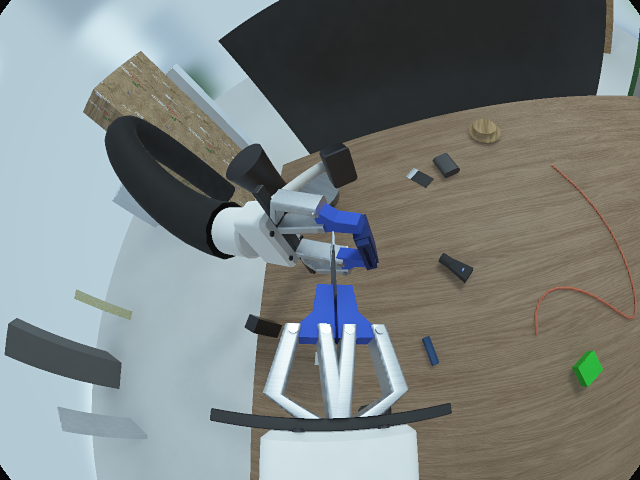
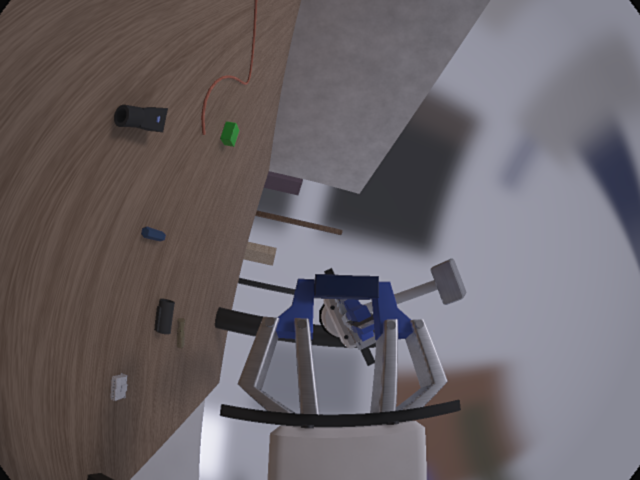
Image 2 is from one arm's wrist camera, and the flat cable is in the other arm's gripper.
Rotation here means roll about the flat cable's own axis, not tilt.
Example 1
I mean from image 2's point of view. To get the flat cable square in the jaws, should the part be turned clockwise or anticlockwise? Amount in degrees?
3.0 degrees anticlockwise
